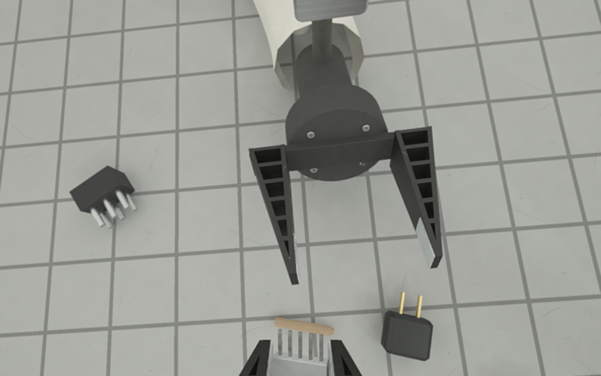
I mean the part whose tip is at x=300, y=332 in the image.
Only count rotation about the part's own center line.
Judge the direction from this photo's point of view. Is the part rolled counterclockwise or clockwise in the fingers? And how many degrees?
17° clockwise
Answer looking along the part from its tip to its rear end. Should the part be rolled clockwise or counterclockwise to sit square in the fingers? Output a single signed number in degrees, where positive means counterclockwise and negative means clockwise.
17
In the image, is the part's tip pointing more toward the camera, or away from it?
toward
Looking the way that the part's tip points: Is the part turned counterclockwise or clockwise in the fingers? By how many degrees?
17° counterclockwise
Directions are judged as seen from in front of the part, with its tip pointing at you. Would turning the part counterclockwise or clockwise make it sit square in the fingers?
counterclockwise
